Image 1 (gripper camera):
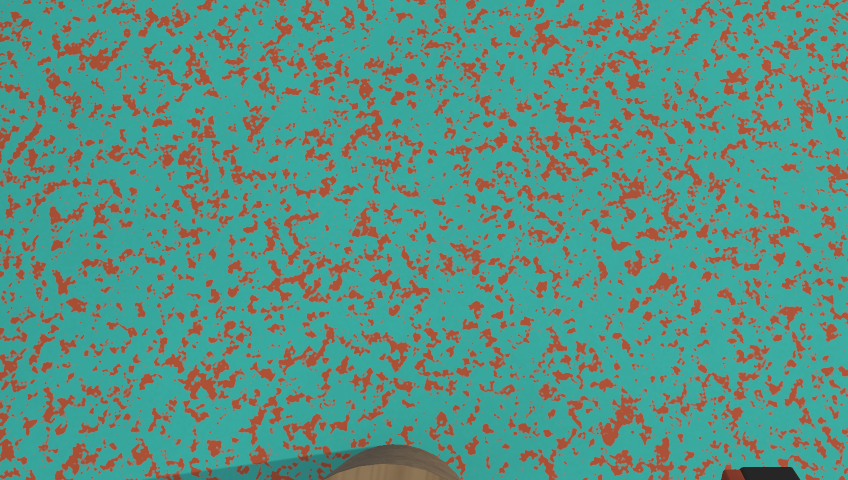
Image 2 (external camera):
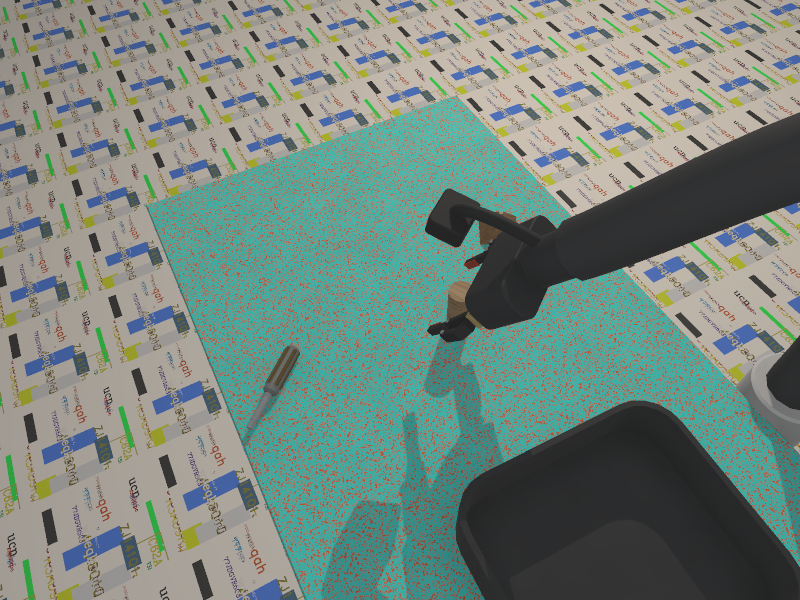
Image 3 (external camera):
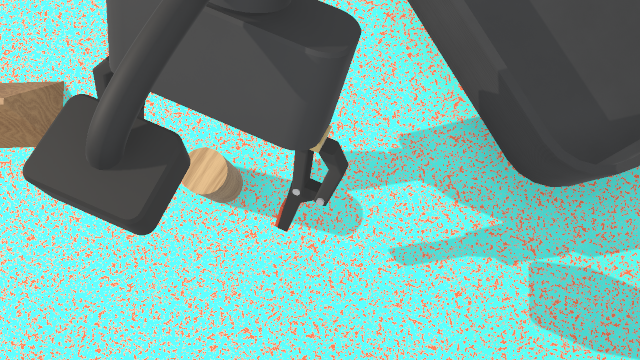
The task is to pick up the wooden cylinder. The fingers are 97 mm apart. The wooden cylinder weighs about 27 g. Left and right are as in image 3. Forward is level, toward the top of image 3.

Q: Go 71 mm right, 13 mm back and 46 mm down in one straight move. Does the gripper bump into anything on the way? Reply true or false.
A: true
